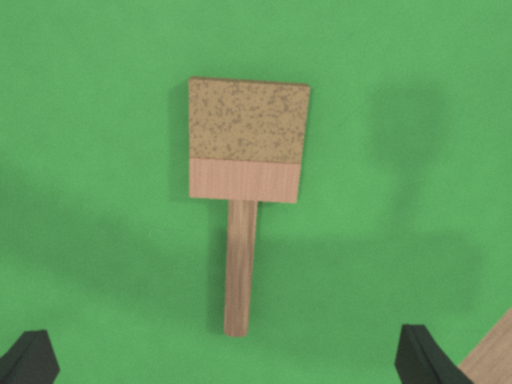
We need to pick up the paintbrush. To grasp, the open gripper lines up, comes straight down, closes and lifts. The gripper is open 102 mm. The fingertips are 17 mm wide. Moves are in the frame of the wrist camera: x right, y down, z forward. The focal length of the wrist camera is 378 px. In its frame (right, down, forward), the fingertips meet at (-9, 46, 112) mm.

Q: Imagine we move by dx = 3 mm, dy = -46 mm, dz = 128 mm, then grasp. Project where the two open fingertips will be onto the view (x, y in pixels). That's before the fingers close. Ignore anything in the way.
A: (167, 193) and (327, 191)

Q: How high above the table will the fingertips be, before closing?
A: 6 mm

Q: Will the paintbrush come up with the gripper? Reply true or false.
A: true
